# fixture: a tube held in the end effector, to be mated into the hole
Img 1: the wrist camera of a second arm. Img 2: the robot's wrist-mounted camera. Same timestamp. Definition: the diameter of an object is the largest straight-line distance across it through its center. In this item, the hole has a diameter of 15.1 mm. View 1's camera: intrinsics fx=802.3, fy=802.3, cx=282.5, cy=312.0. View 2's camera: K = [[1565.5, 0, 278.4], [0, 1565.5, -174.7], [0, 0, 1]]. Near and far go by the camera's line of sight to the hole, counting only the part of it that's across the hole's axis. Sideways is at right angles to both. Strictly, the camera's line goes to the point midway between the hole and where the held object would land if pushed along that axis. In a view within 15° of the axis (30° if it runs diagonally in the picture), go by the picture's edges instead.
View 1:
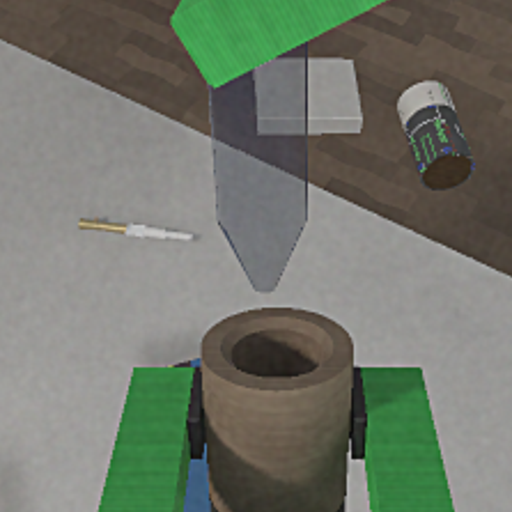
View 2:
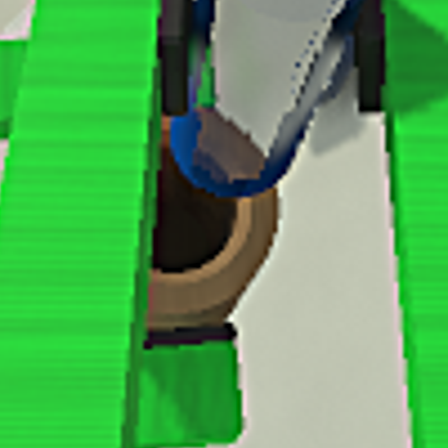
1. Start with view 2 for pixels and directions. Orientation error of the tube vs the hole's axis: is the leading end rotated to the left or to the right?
Right
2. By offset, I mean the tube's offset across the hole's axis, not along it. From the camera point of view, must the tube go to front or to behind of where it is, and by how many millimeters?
To front, 4.0 mm
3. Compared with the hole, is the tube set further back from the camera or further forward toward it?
Further back
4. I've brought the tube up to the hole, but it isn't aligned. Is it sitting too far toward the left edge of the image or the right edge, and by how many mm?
The right edge, 3.6 mm
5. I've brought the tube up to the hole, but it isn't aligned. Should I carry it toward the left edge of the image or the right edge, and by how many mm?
The left edge, 3.6 mm
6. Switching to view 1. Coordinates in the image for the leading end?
(264, 287)
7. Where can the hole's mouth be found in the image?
(277, 345)
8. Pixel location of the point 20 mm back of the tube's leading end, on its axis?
(260, 170)
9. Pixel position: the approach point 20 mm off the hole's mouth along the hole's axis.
(276, 231)
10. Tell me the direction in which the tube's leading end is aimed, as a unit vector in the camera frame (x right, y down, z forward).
[0.02, 0.85, 0.53]
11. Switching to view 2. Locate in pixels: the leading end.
(224, 167)
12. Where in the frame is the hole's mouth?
(175, 204)
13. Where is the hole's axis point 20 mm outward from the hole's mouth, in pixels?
(193, 157)
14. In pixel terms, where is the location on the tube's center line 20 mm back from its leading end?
(241, 111)
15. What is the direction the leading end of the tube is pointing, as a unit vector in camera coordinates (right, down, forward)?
[-0.12, 0.48, 0.87]
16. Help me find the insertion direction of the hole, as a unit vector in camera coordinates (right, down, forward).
[-0.15, 0.46, 0.87]
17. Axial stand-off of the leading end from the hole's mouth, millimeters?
7.8 mm
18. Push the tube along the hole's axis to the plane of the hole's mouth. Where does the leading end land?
(216, 185)
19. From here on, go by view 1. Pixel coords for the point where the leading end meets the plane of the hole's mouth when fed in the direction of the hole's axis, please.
(265, 329)
